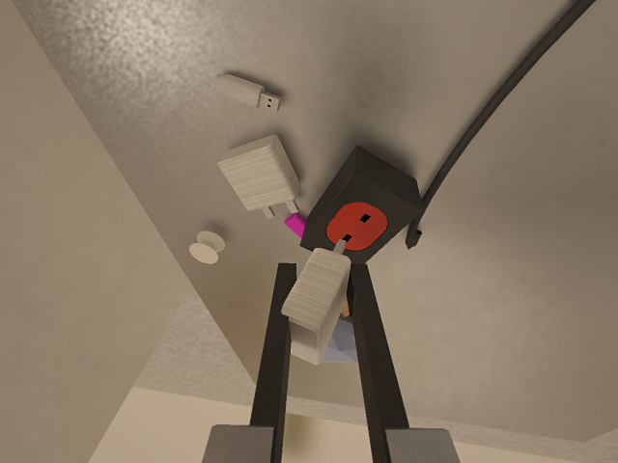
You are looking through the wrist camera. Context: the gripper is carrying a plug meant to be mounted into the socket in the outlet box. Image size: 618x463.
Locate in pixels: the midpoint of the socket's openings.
(355, 228)

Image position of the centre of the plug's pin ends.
(341, 254)

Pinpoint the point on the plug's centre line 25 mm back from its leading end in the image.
(326, 286)

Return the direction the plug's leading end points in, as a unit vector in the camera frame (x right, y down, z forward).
[0.41, -0.67, 0.62]

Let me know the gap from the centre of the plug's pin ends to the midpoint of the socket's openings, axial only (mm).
25

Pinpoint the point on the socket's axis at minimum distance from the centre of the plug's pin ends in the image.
(353, 255)

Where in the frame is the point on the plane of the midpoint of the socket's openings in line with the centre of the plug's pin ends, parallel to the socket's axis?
(344, 228)

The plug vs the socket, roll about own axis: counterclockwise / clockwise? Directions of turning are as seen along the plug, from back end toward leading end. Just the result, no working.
Counterclockwise

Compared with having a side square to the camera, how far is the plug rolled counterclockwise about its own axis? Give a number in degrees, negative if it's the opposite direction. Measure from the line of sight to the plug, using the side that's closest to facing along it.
13

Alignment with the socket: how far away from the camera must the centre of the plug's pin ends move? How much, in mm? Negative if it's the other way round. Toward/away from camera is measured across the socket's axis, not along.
-1

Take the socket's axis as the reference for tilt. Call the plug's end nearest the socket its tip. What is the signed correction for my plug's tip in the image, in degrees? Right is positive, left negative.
-15°

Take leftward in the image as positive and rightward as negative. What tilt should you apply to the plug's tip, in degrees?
15°
